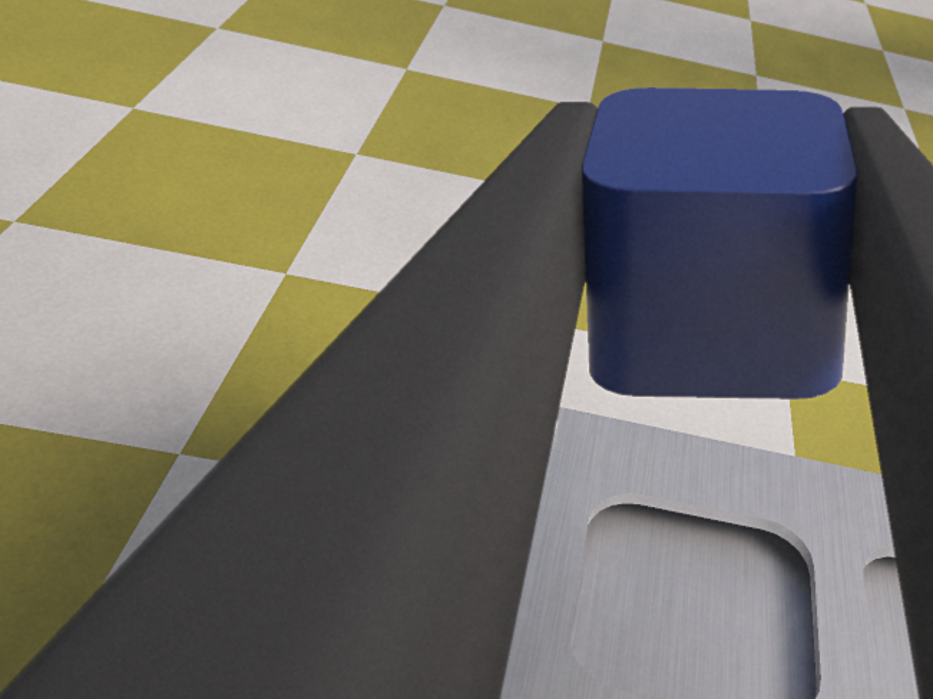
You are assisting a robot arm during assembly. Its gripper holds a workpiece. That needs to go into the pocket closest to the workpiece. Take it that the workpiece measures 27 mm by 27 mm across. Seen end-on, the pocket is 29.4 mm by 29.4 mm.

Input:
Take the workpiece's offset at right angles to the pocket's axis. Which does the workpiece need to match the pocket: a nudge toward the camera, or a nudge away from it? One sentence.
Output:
It needs a nudge toward the camera.
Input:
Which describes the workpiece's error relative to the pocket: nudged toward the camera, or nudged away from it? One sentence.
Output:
It's nudged away from the camera.
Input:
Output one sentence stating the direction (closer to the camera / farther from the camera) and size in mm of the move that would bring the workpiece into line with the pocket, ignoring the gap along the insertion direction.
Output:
Move it 6.4 mm closer to the camera.
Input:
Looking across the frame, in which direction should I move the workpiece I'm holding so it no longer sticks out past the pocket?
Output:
To the right.
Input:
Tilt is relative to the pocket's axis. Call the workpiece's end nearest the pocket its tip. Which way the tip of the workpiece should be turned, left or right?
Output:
It should be turned to the left.
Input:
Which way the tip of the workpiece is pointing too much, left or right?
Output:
It points too much to the right.
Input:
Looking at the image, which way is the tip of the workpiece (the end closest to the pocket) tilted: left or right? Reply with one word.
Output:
right
